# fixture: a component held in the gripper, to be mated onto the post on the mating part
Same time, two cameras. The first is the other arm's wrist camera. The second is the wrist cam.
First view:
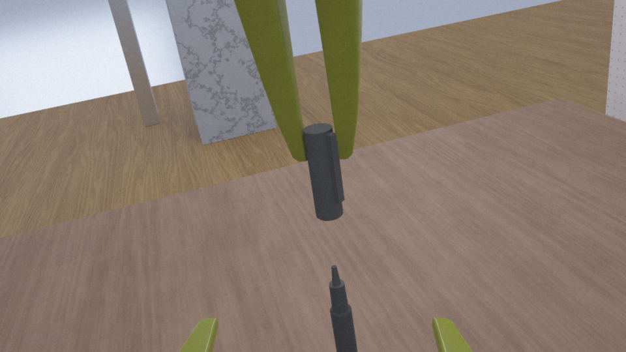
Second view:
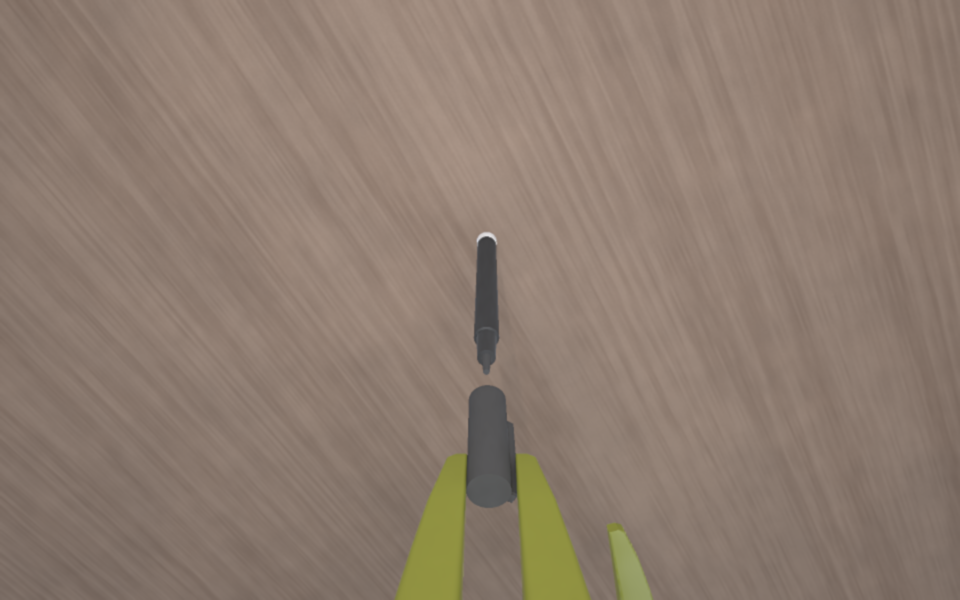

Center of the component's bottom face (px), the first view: (329, 214)
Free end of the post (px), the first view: (333, 266)
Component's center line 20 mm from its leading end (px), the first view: (323, 170)
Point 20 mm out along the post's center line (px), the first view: (327, 225)
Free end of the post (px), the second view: (486, 372)
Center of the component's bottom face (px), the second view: (487, 399)
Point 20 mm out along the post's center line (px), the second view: (486, 408)
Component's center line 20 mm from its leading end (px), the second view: (488, 443)
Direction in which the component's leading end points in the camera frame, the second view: [0.00, -0.45, 0.89]
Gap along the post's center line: 22 mm
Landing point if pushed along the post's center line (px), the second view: (487, 359)
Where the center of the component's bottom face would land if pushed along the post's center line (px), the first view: (336, 259)

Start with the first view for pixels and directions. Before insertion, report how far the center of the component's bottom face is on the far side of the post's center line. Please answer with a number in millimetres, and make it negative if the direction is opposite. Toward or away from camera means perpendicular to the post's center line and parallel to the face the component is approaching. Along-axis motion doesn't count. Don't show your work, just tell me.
5

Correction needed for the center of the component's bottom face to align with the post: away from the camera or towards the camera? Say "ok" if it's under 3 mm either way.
Towards
